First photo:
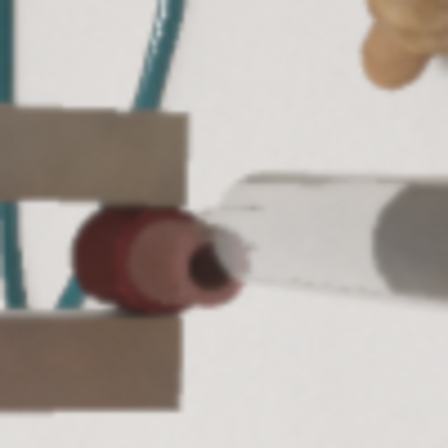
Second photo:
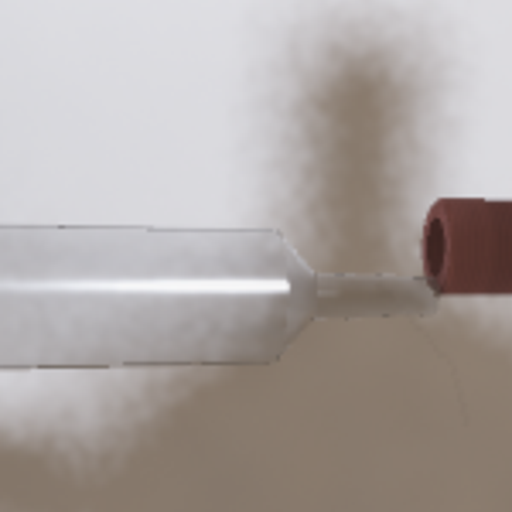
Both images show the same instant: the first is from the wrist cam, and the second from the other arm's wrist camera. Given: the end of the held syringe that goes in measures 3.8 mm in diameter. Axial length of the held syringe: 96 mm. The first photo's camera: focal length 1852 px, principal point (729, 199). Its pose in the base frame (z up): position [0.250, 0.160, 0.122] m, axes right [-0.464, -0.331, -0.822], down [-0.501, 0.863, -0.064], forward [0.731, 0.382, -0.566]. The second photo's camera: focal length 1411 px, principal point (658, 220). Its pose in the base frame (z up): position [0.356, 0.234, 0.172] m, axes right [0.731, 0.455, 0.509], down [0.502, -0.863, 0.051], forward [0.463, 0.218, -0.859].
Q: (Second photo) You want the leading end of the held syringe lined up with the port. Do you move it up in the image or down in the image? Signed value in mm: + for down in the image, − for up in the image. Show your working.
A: Tip at (434, 296), port at (435, 246)
Gap along the axis ≈ 0.2 mm
Pushed straight in, it lands at (436, 296)
Its miss has a component of 49.4 px down in the image
Scale that way ≈ 12.19 px/mm
Offset = 49.4 / 12.19 = 4.1 mm
So: -4.1
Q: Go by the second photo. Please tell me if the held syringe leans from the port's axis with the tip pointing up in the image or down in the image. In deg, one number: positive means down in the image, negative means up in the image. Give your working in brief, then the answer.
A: Tip at (434, 296)
30 mm back along its center line: (34, 296)
If it were straight, that would be at (34, 297)
The difference has a component of 0.7 px up in the image
At about 13.84 px/mm, that's 0.7 / 13.84 = 0.1 mm
Its tail end leans asin(0.1 / 30) = 0° that way
So: 0
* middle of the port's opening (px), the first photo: (212, 266)
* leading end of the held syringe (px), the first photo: (209, 224)
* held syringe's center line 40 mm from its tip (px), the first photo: (418, 241)
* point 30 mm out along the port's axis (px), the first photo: (357, 285)
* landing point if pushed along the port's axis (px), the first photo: (208, 224)
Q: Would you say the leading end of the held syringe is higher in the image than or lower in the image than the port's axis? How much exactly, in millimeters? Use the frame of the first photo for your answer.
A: higher, 4.0 mm
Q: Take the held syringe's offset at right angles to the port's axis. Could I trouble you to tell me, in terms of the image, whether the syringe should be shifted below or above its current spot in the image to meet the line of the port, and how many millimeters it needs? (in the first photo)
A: Below, 4.0 mm
